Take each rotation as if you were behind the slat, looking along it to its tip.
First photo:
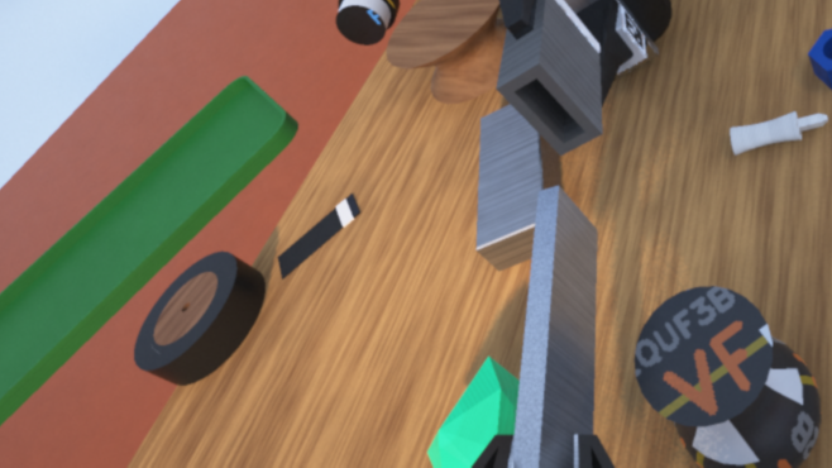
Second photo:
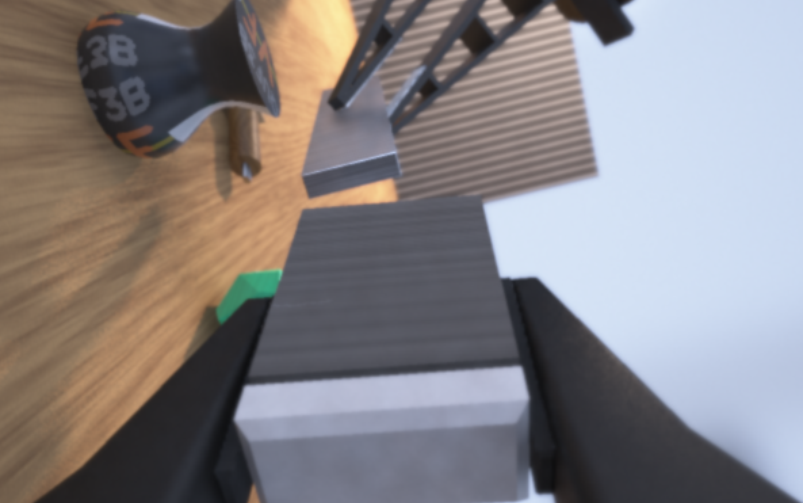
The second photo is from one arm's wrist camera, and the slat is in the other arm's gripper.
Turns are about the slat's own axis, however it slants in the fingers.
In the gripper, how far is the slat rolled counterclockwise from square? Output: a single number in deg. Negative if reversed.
28

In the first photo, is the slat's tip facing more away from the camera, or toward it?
Away
